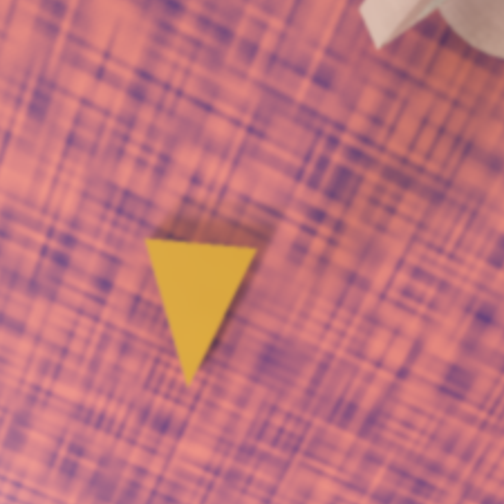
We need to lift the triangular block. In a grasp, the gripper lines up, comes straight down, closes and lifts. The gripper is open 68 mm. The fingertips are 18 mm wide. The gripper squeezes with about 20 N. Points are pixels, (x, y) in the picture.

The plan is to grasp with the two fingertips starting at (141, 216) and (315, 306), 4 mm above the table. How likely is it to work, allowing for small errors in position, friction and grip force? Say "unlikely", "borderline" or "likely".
borderline
